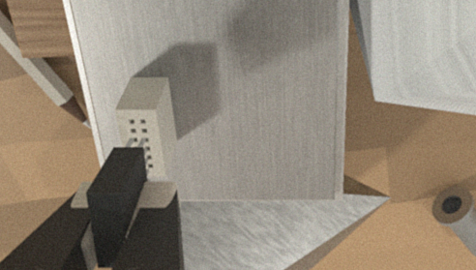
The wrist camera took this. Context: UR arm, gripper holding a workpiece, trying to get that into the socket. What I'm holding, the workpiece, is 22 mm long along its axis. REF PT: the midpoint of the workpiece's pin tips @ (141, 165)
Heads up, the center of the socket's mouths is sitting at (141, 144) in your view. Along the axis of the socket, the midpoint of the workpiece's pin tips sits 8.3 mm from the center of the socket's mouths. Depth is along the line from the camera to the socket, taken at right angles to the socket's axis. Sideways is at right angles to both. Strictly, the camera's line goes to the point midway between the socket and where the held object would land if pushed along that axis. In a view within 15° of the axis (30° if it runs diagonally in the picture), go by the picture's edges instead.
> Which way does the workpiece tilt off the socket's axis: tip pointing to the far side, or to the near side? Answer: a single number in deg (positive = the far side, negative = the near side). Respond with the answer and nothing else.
8
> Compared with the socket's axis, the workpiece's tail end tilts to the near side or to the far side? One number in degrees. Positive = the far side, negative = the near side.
-8
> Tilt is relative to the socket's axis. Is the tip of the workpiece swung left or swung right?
It's swung right.
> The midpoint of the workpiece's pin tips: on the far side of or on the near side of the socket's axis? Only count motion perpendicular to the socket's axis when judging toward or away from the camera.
Near side
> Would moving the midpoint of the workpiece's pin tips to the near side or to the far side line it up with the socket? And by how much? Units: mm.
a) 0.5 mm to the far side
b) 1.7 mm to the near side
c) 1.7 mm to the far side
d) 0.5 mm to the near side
c
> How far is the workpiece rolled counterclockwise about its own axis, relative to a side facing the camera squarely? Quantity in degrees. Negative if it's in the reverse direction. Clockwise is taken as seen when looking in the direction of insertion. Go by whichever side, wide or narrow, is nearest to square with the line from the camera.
28
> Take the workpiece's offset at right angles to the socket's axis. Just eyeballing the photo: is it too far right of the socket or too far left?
It's too far right.
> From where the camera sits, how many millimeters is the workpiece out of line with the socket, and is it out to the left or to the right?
1.6 mm, to the right
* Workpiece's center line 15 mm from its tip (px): (120, 207)
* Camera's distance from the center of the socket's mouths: 13.8 cm
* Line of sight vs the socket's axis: 41 deg
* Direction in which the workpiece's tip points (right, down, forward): [0.02, -0.34, 0.94]
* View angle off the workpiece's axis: 35 deg
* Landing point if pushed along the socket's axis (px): (149, 141)
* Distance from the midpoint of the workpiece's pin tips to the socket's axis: 2.3 mm
